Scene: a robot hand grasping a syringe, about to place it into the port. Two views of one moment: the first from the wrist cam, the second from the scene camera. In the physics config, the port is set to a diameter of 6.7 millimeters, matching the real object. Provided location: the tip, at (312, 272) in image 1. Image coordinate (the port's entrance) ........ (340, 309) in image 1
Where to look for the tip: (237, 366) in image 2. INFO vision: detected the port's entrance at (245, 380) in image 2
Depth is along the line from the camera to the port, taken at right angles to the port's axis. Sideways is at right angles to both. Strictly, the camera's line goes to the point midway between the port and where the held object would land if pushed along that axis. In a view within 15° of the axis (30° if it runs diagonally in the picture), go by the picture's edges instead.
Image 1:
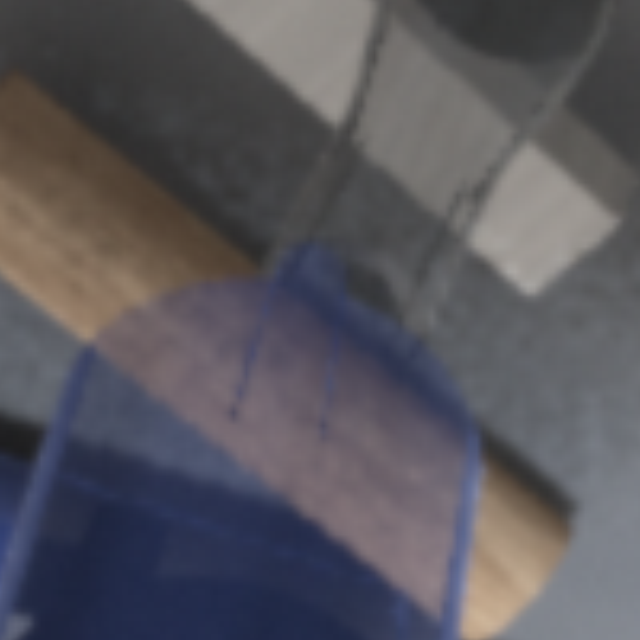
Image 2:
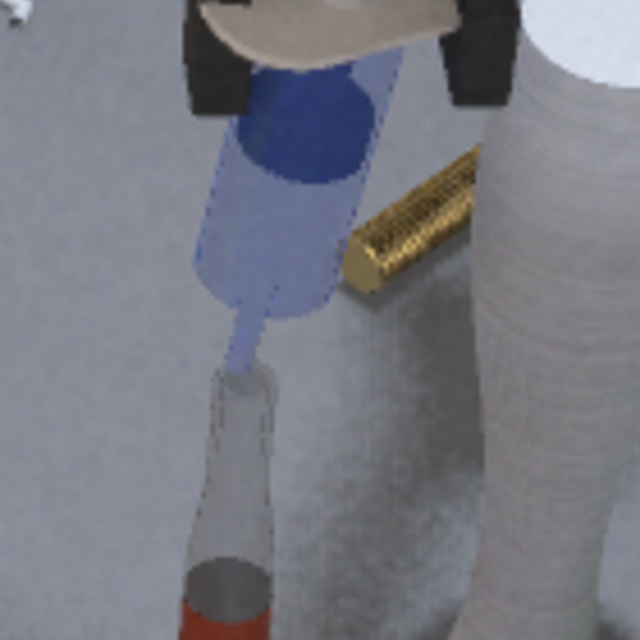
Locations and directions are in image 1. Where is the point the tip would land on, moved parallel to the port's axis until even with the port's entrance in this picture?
(314, 268)
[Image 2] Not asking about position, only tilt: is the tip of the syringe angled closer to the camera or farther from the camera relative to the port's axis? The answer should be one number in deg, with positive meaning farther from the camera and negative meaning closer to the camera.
-1.5
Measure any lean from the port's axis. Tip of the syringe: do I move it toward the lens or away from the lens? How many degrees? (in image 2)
Away from the lens, 1.5°
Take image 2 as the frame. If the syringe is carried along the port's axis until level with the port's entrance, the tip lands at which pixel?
(237, 368)
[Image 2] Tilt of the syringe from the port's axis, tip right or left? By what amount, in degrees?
Left, 8.5°
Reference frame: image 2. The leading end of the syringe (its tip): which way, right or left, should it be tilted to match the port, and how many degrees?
Right, 8.5°
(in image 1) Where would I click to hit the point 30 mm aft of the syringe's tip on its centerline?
(240, 589)
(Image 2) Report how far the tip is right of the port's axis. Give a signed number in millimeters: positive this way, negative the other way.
-1
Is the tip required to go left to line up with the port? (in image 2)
No
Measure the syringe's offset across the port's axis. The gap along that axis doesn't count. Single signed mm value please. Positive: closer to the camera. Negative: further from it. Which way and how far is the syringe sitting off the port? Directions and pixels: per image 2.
-2
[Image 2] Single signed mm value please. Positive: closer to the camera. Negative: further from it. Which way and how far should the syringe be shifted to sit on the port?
2
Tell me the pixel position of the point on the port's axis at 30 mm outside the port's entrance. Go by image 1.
(177, 633)
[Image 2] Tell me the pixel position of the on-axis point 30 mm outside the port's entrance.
(258, 221)
